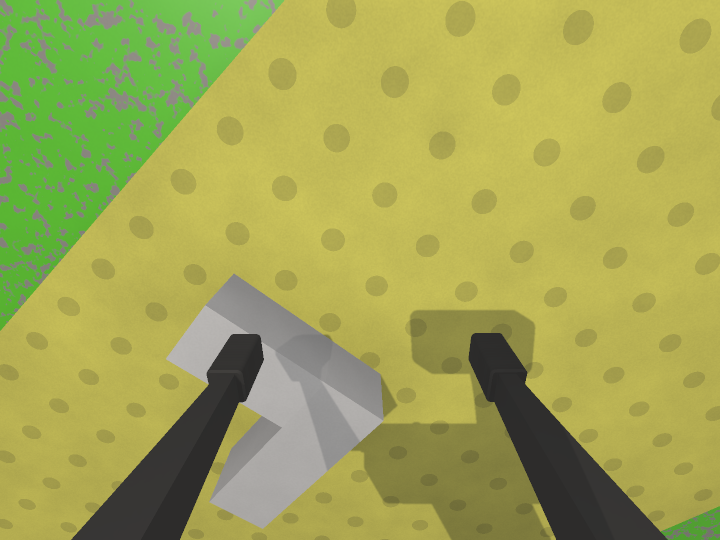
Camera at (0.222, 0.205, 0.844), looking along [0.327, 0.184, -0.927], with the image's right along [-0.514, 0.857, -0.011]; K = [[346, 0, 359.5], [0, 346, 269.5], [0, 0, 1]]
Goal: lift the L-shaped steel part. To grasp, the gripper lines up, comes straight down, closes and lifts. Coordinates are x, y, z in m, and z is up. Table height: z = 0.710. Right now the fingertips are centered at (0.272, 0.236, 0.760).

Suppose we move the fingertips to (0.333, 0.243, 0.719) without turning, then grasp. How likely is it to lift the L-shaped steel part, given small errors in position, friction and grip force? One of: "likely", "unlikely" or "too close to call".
too close to call

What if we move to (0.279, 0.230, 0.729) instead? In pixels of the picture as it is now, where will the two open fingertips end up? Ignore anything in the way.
(264, 306) and (422, 306)

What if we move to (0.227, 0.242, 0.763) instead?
(363, 234) and (611, 232)

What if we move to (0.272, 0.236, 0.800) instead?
(202, 477) and (532, 478)

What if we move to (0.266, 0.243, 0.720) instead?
(313, 286) and (465, 285)

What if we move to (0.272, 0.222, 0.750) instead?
(230, 309) and (424, 308)

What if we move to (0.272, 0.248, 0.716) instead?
(317, 298) and (462, 297)
